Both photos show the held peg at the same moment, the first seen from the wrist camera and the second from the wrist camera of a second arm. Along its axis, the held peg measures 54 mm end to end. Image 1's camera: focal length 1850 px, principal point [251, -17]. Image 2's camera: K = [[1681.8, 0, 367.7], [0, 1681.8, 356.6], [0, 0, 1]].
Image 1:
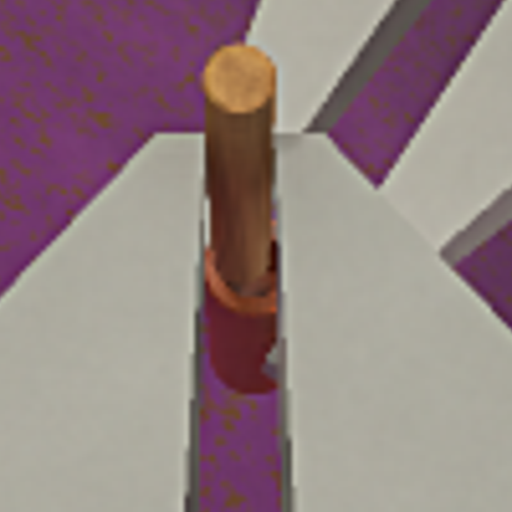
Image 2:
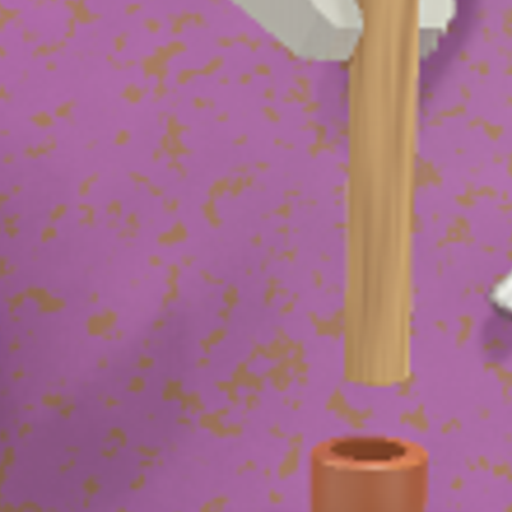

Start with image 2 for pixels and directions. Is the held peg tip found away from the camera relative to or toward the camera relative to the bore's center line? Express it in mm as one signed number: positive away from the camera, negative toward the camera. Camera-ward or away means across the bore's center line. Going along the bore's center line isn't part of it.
+2.0
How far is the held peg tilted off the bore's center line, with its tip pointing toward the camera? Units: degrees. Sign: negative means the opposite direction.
-0.3
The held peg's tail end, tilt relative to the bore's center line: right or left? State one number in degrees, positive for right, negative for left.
-0.1
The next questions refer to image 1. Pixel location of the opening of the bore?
[253, 265]
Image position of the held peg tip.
[240, 257]
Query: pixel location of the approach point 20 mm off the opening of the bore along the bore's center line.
[253, 211]
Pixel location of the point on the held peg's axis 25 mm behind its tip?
[240, 184]
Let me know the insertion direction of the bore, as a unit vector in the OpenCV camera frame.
[0.00, 0.44, 0.90]
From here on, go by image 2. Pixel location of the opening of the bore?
[369, 449]
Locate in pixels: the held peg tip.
[376, 378]
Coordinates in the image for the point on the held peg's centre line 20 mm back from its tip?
[380, 192]
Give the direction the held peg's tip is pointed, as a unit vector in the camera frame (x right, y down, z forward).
[-0.02, 0.97, 0.23]
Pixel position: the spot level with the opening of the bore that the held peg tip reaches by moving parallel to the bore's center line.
[374, 445]
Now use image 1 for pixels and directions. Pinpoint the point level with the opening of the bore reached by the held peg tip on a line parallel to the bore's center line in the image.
[240, 275]
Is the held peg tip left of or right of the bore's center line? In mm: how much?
1.5 mm left
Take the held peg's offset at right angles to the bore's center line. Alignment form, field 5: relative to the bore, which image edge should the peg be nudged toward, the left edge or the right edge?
Right edge
